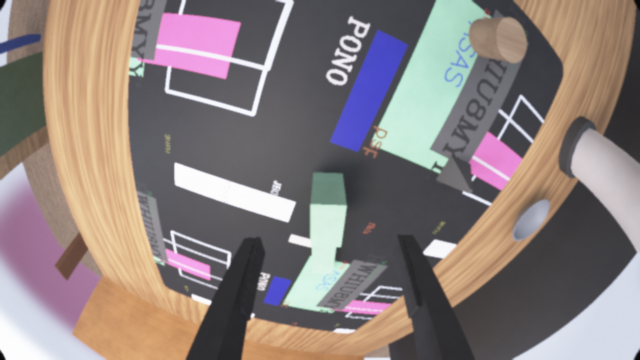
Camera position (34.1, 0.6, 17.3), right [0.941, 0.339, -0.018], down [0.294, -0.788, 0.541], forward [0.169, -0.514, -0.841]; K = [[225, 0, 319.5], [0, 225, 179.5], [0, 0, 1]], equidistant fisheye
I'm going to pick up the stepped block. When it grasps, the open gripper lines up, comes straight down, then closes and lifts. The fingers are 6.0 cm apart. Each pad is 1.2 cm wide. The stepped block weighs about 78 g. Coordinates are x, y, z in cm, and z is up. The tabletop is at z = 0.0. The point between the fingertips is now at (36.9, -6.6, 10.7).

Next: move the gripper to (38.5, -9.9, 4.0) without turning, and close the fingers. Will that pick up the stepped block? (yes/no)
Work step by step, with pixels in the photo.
Open fingertips: (292, 211) and (369, 209)
Their height above the table: 4.0 cm
Way in: clear.
The fingers overlap it by 0.5 cm from their tips.
Width at the pads: 2.6 cm
Once gripped, the pads press on it head-on.
Weight: about 78 g
Center of mass: (325, 224), 3.8 cm horizontally from the middle of where it's gripped
The pads can hold that.
Answer: yes
